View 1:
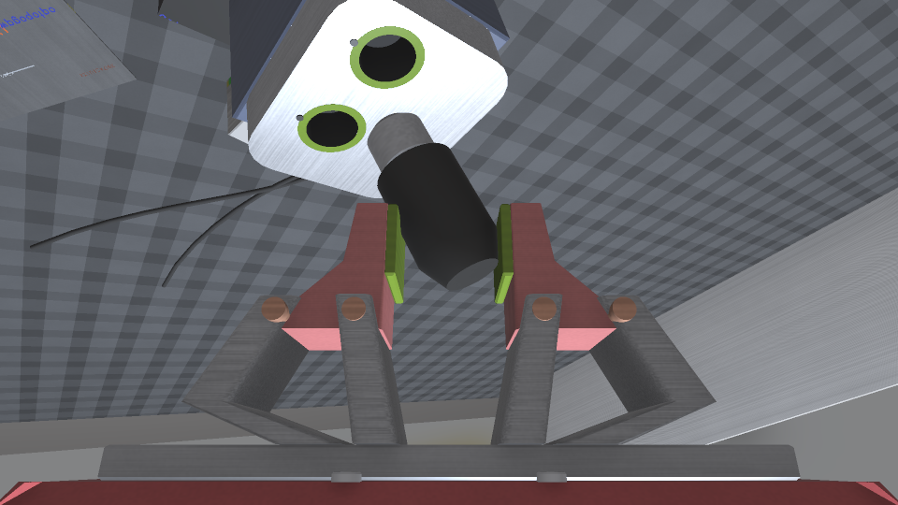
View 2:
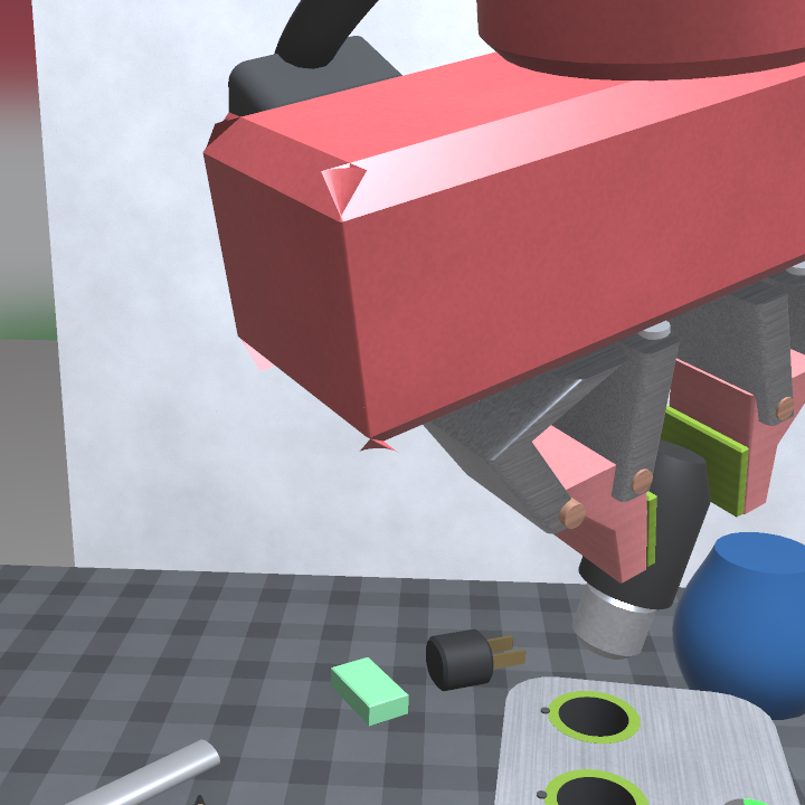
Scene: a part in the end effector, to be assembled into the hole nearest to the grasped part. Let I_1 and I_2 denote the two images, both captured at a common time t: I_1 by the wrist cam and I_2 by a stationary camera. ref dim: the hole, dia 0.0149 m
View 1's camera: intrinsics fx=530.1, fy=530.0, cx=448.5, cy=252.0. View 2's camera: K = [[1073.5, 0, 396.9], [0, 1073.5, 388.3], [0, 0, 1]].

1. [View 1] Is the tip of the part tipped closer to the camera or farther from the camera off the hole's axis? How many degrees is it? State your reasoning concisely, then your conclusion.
If it were straight, the part would be seen about 47° from end-on
It's seen about 55° from end-on
Its rear end leans 55 - 47 = 8° farther from the camera, so its tip points closer to the camera
Final answer: Closer, 8 degrees

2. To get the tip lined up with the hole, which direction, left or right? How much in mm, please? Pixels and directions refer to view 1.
Right, 3.1 mm

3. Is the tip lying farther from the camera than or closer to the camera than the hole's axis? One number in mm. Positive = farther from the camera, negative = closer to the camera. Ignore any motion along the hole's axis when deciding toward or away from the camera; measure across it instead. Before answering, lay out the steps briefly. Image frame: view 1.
View 1: tip at (391, 127), hole at (387, 59)
View 2: tip at (603, 646), hole at (593, 716)
Let g be the gap along the axis, d the offset away from view 1's camera, and s the offset to the right in view 1
s ≈ -3.1 mm
In view 1 it looks 15.6 mm out along the axis: 0.65 g + 0.76 d + 0.01 s = 15.6
In view 2 it looks 13.9 mm out along the axis: 0.84 g - 0.36 d + 0.4 s = 13.9
Solving: g = 19.6 mm, d = 3.8 mm
Final answer: +3.8

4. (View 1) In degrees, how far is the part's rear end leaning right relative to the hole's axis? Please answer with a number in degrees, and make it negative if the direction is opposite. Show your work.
Tip at (391, 127)
30 mm back along its center line: (445, 225)
If it were straight, that would be at (413, 228)
The difference has a component of 31.9 px right
At about 4.48 px/mm, that's 31.9 / 4.48 = 7.1 mm
Its rear end leans asin(7.1 / 30) = 14° that way, so its tip points left
Final answer: +14
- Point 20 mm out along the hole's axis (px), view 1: (401, 115)
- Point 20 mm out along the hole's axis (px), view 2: (599, 632)
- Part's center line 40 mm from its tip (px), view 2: (668, 466)
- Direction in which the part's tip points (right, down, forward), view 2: [-0.27, 0.93, 0.23]
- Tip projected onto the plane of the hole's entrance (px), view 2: (596, 729)
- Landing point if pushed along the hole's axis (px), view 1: (379, 73)
